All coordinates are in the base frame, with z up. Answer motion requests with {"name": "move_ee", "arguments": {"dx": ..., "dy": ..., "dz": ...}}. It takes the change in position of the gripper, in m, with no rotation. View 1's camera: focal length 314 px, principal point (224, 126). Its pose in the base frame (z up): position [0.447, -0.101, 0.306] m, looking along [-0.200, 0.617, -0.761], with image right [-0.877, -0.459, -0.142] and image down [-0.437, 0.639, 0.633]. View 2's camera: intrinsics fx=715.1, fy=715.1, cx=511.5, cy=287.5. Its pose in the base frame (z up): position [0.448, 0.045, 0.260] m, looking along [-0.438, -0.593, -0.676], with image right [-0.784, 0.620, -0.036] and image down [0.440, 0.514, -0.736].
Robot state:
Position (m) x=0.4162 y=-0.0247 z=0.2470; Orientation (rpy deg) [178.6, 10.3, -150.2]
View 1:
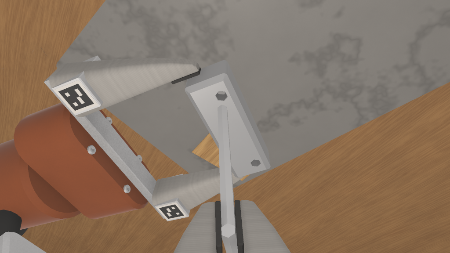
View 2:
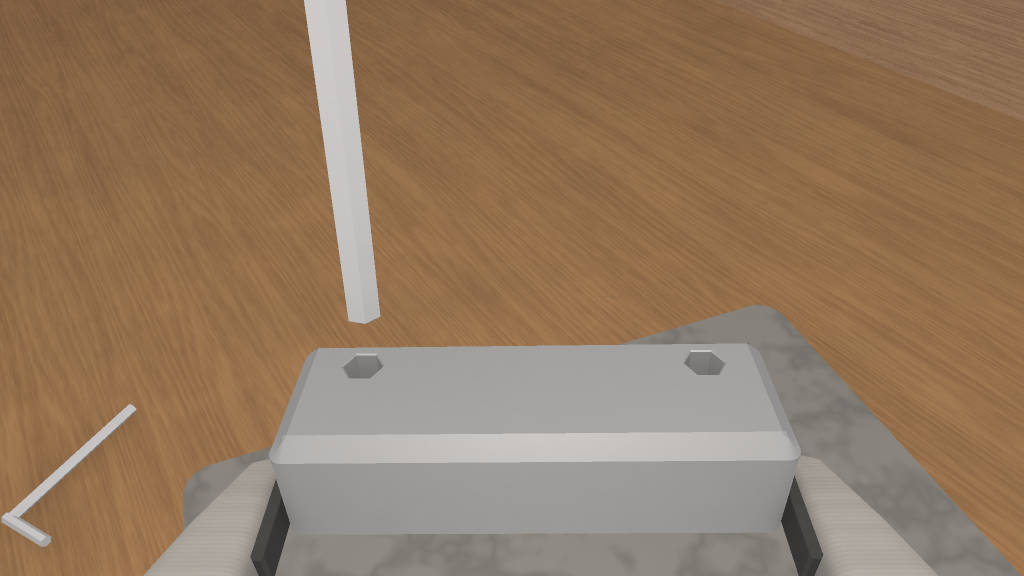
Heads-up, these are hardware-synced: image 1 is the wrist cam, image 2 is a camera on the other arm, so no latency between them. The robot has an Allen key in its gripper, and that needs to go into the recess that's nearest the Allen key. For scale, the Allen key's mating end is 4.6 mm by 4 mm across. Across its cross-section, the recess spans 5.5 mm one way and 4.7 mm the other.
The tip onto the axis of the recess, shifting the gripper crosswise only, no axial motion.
{"name": "move_ee", "arguments": {"dx": 0.0011, "dy": -0.0008, "dz": 0.0000}}
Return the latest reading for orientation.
[178.6, 10.3, -150.2]
